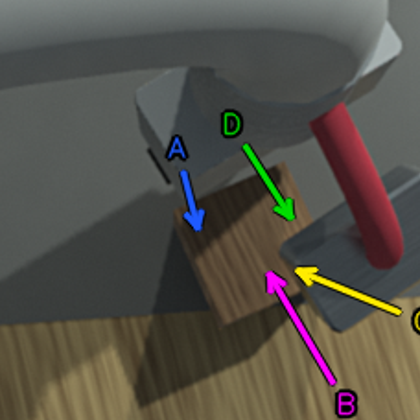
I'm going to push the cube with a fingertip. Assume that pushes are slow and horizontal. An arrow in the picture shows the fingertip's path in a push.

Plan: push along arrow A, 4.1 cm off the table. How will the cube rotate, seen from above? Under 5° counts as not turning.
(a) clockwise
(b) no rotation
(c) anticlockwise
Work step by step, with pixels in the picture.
The push goes from [183, 172] to [197, 227].
In the picture, it goes mostly down.
The center of mass is at [251, 247].
The push's line passes left of the center of mass.
Pushing down, left of the center of mass, turns it counterclockwise.
Answer: c
